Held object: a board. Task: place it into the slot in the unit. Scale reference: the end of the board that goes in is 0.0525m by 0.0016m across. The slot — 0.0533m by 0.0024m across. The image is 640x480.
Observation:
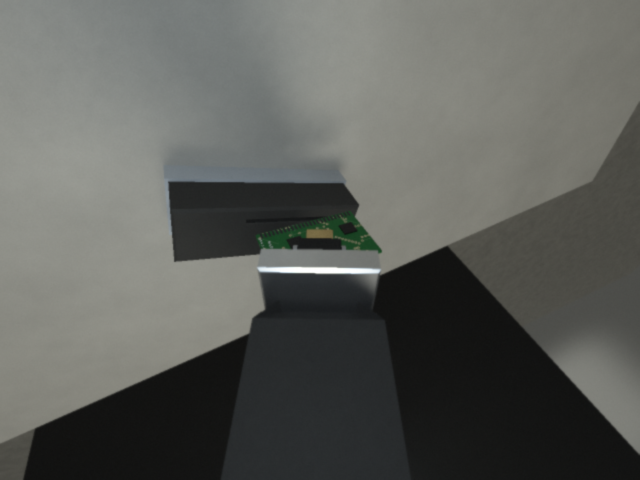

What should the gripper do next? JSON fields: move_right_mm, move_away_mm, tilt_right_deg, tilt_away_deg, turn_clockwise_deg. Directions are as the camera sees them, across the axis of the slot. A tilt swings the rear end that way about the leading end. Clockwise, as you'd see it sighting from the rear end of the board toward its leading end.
{"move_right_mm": -4.4, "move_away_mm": 6.6, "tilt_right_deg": -3, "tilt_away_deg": 1, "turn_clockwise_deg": 13}
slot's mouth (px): (294, 219)
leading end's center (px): (304, 223)
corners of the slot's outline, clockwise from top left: (247, 220), (336, 216), (335, 219), (246, 223)
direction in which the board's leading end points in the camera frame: [-0.39, -0.63, 0.67]
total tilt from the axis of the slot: 3.1 deg
